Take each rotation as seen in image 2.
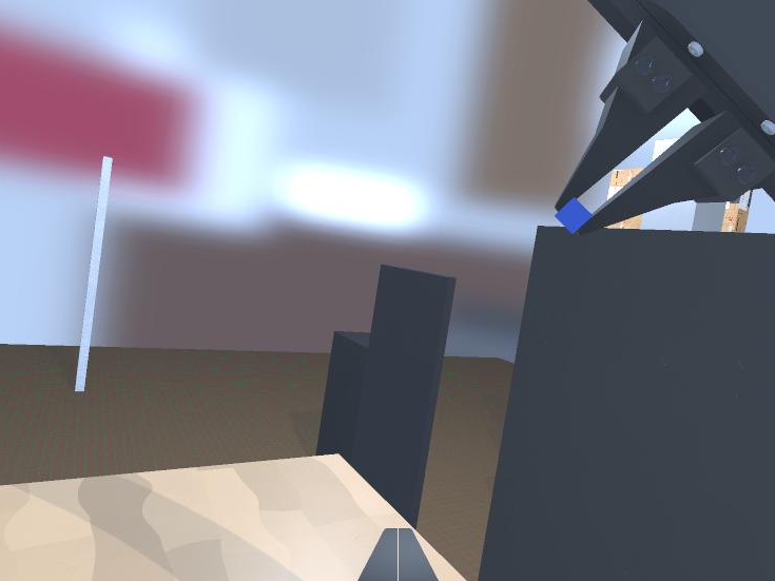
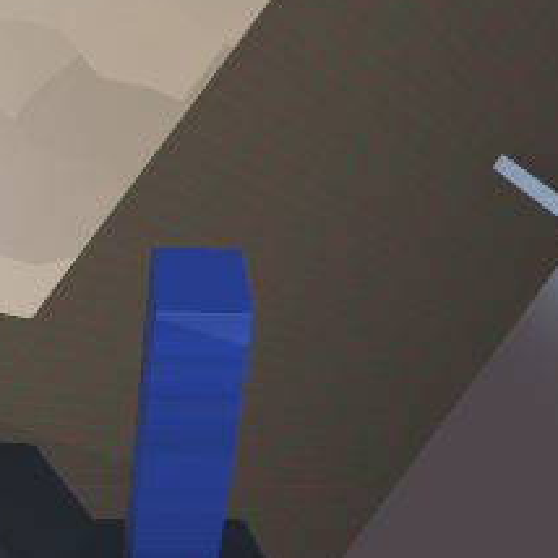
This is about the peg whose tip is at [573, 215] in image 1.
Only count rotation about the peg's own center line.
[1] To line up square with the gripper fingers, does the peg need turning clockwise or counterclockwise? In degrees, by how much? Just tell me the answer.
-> clockwise, 4 degrees
